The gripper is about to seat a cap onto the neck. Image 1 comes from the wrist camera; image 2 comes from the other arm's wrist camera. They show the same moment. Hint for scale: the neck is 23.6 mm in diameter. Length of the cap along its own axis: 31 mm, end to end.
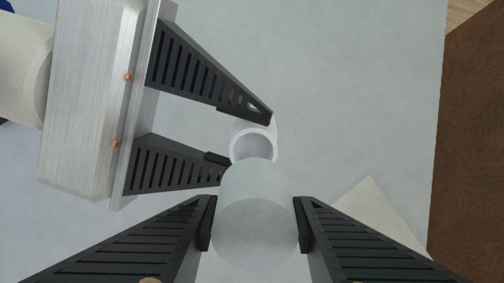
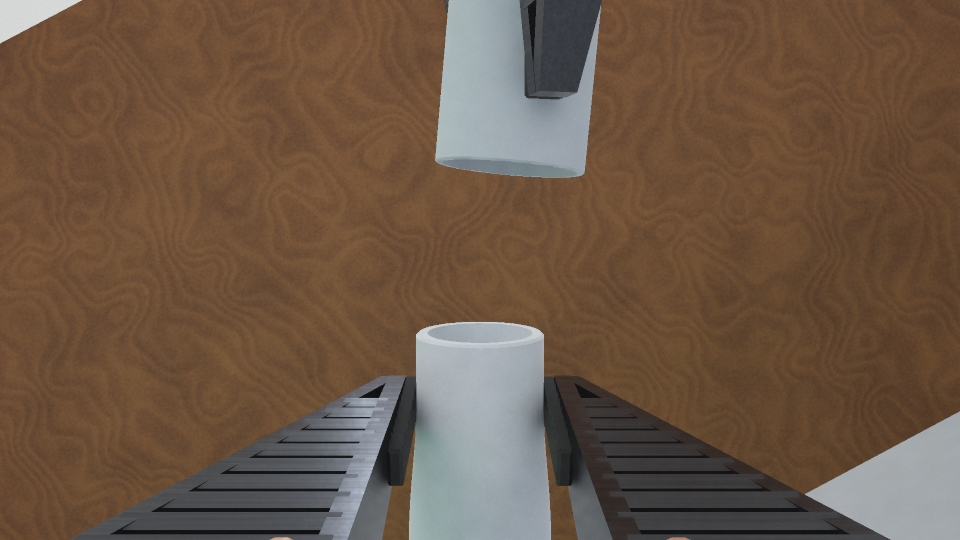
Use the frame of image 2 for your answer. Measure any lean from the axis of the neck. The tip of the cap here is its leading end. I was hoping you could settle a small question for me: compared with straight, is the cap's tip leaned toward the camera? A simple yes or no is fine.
Yes
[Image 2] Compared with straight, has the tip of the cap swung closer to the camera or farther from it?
closer
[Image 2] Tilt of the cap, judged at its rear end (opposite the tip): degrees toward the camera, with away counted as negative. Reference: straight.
-2°
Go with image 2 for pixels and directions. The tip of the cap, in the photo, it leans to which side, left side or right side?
left
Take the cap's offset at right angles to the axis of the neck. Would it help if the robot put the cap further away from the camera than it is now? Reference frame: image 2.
No
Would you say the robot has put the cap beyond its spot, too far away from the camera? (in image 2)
Yes
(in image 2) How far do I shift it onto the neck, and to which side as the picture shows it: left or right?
5 mm to the left
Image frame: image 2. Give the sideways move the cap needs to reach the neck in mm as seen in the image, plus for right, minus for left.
-5 mm
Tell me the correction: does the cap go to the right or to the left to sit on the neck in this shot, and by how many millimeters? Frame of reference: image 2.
To the left, 5 millimeters
